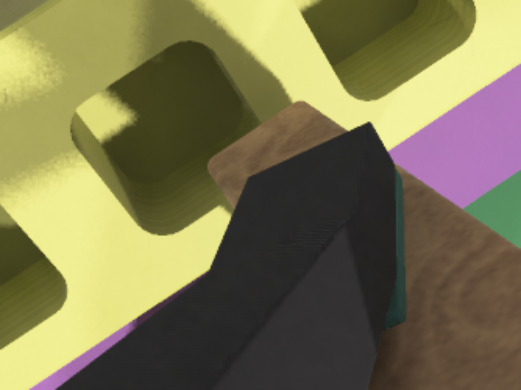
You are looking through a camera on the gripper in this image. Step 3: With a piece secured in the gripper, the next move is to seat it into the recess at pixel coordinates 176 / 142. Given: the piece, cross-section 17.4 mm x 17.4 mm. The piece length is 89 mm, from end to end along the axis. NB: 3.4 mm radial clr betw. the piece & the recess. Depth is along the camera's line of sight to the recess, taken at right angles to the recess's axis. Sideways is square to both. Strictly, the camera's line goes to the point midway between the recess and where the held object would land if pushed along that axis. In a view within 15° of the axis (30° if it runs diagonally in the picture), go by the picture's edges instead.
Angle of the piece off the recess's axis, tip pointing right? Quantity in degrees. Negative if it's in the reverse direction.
-2
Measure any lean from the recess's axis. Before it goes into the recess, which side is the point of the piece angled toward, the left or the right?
It's angled toward the left.
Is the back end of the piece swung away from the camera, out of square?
No
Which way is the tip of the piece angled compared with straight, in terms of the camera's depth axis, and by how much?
Away from the camera, 3°
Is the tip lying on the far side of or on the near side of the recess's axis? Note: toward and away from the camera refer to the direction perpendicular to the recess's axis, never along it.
Far side
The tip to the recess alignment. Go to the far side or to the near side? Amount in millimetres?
10 mm to the near side
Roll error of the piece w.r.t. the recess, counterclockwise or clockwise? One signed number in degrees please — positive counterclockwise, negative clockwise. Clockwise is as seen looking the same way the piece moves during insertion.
0
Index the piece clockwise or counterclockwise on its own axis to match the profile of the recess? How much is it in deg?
0 degrees
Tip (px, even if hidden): (283, 176)
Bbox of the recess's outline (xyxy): [55, 26, 286, 247]
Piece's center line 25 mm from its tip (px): (332, 227)
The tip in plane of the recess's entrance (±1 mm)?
No
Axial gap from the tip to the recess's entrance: 7 mm
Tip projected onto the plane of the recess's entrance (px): (273, 162)
